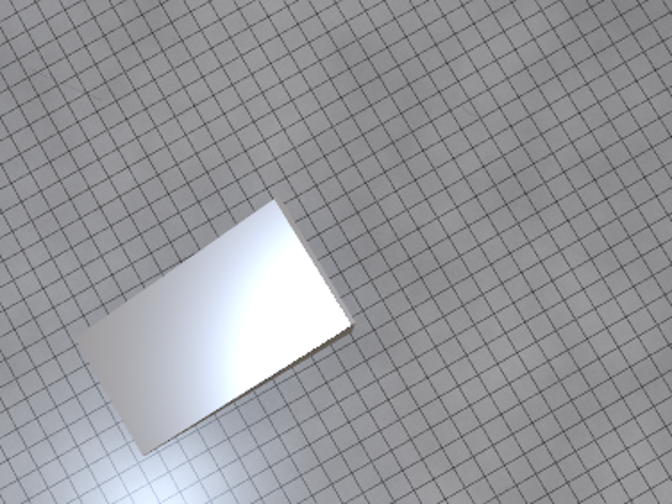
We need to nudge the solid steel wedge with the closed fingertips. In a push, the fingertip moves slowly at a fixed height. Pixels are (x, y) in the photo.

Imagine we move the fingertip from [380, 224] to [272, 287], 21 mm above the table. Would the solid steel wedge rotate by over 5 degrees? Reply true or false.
false
